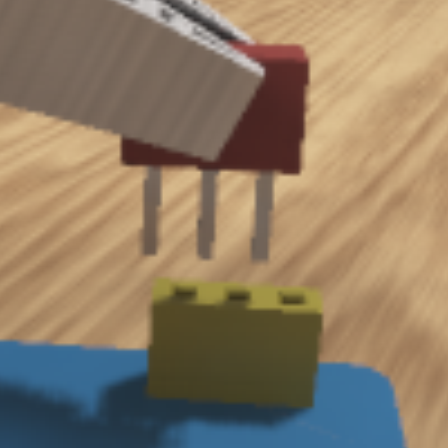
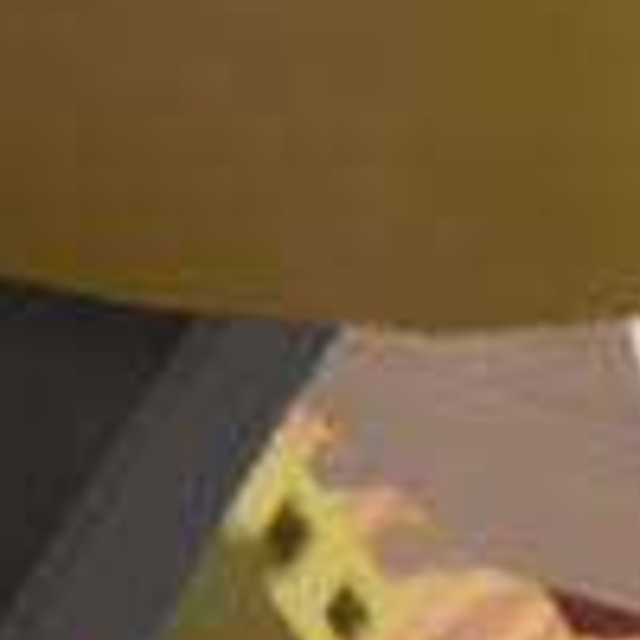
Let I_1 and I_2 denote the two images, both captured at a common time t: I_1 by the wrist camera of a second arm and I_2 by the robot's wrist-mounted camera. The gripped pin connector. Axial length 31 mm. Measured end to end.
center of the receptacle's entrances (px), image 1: (237, 295)
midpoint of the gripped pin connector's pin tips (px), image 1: (204, 255)
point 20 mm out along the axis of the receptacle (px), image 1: (247, 165)
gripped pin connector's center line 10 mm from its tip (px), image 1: (208, 190)
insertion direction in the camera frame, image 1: [-0.02, 0.92, 0.38]
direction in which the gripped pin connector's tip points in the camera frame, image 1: [-0.02, 0.92, 0.38]
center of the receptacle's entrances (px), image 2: (291, 532)
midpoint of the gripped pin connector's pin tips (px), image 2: (320, 465)
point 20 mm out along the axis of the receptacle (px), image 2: (541, 512)
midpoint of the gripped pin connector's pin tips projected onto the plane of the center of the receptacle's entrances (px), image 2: (253, 473)
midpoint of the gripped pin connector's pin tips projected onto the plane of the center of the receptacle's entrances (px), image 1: (201, 292)
